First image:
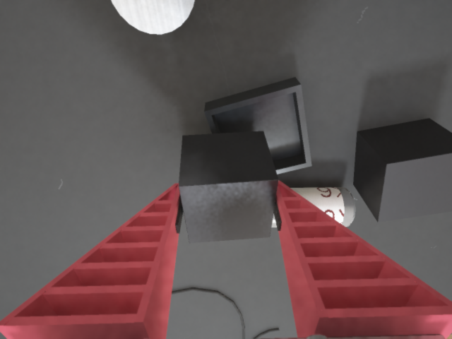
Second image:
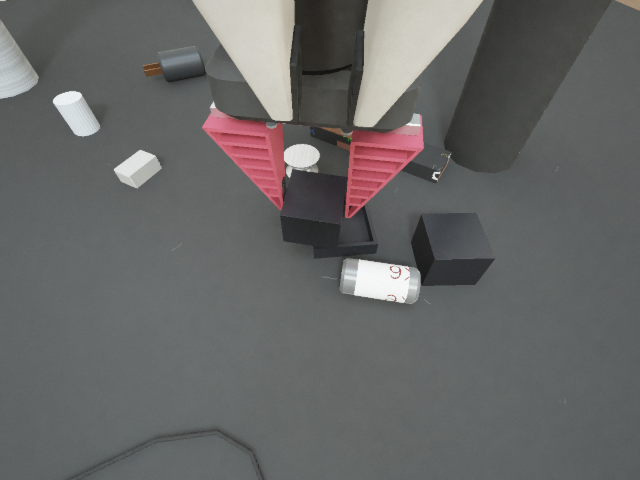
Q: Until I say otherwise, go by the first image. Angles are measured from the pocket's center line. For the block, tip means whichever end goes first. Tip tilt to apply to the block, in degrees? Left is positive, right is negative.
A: -2°

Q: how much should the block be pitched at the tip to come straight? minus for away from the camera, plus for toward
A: -8°

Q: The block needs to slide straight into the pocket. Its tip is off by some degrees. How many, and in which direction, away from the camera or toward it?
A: 8 degrees, toward the camera.

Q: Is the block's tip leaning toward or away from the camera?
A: It's leaning toward the camera.

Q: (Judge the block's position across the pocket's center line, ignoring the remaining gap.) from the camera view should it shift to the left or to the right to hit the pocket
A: to the right

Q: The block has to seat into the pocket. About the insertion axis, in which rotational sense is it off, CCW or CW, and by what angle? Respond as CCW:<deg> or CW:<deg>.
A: CW:15

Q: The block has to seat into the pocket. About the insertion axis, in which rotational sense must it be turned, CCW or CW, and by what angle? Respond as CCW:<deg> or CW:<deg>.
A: CCW:15

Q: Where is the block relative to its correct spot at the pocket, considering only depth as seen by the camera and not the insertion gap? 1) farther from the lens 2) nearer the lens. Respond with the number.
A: 1

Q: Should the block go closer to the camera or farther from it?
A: Closer
